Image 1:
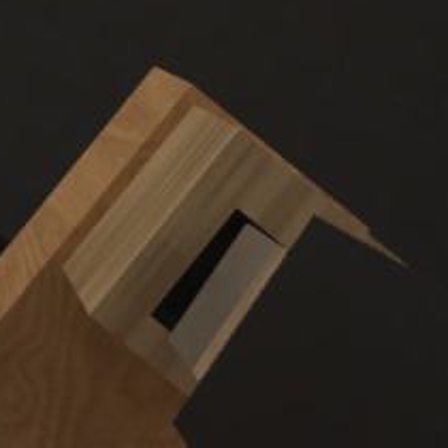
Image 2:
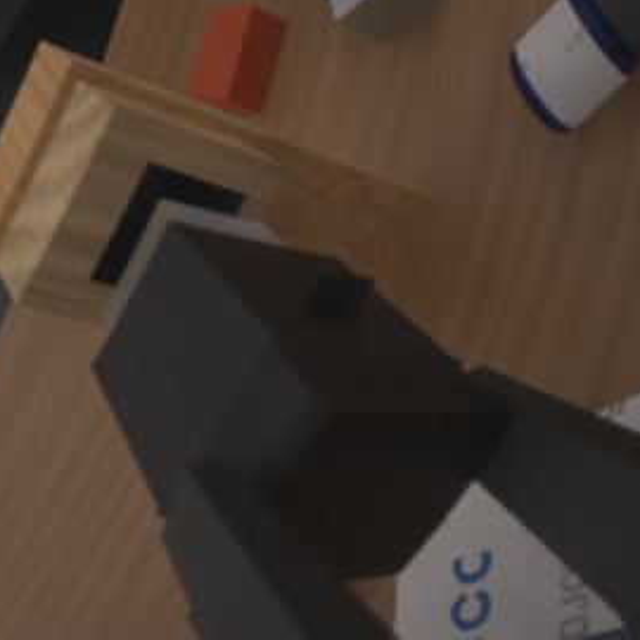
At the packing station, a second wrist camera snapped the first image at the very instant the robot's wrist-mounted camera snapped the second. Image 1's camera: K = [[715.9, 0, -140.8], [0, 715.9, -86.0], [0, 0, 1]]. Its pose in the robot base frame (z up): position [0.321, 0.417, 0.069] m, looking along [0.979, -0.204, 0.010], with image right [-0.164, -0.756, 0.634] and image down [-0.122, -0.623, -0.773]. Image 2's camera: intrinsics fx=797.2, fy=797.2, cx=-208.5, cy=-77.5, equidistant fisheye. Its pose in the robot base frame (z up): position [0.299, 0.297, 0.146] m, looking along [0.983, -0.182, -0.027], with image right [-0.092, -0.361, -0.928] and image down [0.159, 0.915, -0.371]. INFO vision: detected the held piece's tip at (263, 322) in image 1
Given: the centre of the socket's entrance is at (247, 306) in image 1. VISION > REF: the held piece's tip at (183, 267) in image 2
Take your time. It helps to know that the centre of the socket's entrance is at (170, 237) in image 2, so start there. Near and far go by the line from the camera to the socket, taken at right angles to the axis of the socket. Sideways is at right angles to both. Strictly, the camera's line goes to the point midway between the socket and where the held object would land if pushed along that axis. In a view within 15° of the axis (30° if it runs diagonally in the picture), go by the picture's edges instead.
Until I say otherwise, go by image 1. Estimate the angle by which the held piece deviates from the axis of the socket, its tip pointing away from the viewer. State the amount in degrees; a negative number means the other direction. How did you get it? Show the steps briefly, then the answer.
Tip at (263, 322)
20 mm back along its center line: (344, 396)
If it were straight, that would be at (347, 405)
The difference has a component of 8.3 px toward the viewer
At about 7.87 px/mm, that's 8.3 / 7.87 = 1.1 mm
Its tail end leans asin(1.1 / 20) = 3° that way, so its tip points away from the viewer
So: +3
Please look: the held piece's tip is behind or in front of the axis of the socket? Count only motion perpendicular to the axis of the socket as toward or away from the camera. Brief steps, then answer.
Image 1: tip at (263, 322), socket at (247, 306)
Image 2: tip at (183, 267), socket at (170, 237)
Let g be the gap along the axis, d the offset away from image 1's camera, and s the offset downward in image 1
s ≈ 0.0 mm
In image 1 it looks 2.8 mm out along the axis: 0.59 g + 0.81 d = 2.8
In image 2 it looks 5.3 mm out along the axis: 0.61 g - 0.21 d + 0.76 s = 5.3
Solving: g = 7.9 mm, d = -2.3 mm
So: in front
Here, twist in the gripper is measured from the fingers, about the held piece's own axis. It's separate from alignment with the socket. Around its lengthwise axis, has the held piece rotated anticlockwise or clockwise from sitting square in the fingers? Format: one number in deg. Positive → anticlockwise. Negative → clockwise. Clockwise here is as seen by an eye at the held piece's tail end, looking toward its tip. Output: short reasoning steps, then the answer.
Across its tip, its midline runs from (225, 377) to (301, 266)
Square in the fingers, that would run from (245, 388) to (281, 256)
So it's rolled about 18° clockwise
So: -18
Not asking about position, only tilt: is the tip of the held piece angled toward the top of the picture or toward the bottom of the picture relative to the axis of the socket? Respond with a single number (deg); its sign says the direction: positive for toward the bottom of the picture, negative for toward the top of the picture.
+2
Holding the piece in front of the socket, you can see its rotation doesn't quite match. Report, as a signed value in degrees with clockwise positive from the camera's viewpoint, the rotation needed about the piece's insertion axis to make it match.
+3 degrees
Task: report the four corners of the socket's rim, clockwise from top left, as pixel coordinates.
(236, 207), (346, 297), (258, 405), (149, 315)
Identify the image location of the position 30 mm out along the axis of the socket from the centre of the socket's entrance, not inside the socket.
(372, 429)
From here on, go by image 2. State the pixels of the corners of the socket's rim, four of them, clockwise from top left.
(148, 160), (247, 194), (188, 306), (87, 280)
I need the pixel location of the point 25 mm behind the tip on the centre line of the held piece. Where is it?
(247, 346)
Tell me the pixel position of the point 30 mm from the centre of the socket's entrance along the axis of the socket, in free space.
(254, 318)
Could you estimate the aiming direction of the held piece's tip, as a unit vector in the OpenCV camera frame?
[0.04, -0.09, 1.00]
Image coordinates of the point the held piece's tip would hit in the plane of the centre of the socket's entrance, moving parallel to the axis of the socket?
(164, 248)
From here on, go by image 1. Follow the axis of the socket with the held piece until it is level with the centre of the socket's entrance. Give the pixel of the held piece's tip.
(238, 296)
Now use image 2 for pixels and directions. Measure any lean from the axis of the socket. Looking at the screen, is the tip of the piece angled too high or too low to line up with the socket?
Too high
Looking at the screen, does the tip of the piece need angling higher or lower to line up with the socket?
Lower
